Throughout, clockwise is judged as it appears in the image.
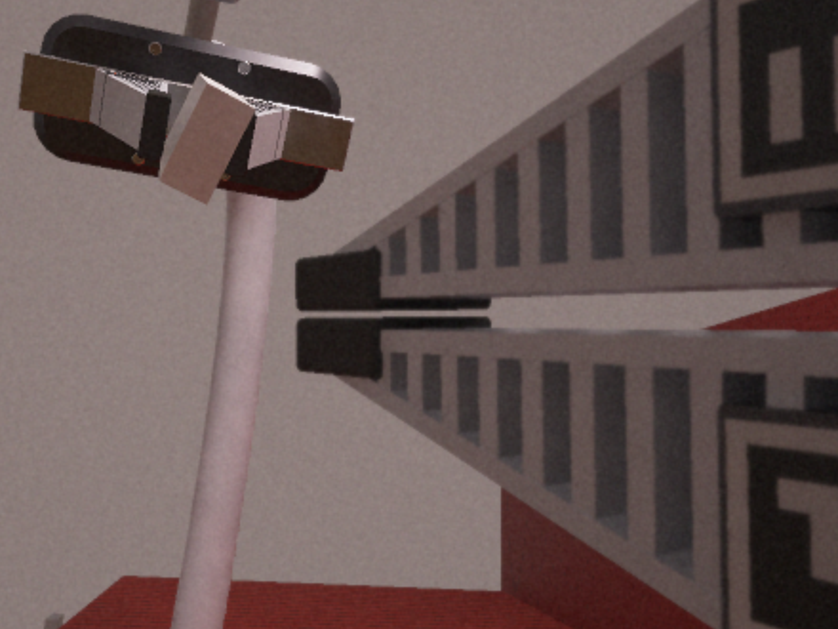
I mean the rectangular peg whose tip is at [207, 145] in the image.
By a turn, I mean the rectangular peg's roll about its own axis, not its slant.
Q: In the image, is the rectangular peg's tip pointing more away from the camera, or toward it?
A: toward
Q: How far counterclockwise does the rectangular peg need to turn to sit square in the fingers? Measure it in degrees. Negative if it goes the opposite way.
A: +16.7
